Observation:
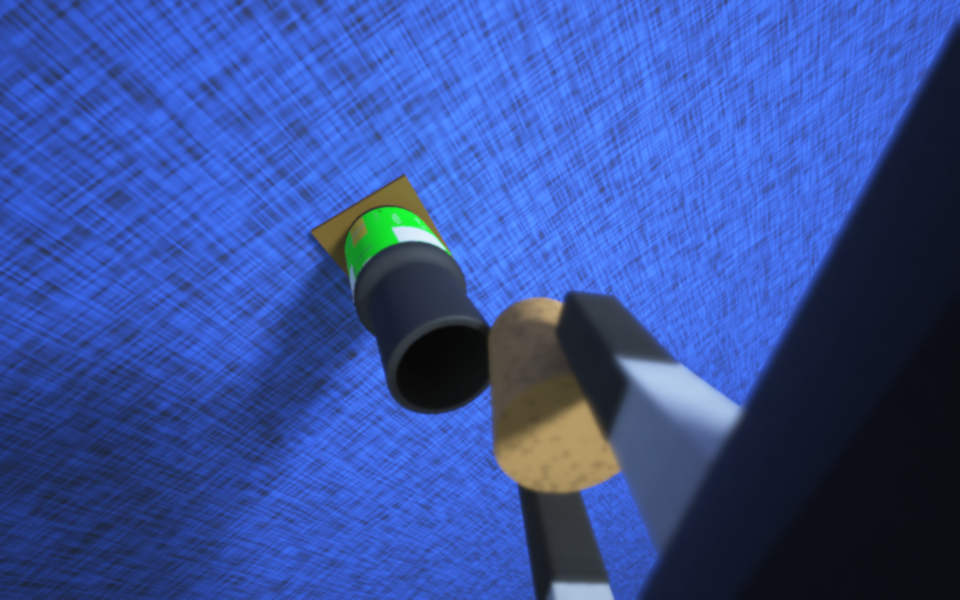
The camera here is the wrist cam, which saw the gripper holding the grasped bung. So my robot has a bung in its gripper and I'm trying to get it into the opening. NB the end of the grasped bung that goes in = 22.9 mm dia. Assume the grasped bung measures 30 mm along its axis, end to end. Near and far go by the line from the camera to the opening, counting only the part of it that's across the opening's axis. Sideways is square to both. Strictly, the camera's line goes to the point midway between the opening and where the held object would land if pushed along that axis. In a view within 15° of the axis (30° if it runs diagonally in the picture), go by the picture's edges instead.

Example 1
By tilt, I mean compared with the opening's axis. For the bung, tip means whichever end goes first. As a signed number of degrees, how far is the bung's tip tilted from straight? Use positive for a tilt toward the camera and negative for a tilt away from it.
-13°
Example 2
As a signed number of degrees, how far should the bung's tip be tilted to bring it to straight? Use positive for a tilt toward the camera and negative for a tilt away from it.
+13°
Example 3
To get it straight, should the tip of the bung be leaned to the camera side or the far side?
Lean it 13° to the camera side.
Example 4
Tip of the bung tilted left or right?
Right
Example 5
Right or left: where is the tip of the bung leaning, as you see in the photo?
right
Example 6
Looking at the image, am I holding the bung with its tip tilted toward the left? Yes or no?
No
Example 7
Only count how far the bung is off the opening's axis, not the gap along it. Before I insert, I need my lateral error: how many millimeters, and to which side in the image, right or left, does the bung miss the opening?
20 mm, right
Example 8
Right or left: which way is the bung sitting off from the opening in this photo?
right
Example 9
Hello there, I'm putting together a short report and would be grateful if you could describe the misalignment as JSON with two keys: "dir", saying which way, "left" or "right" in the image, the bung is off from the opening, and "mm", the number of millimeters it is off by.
{"dir": "right", "mm": 20}
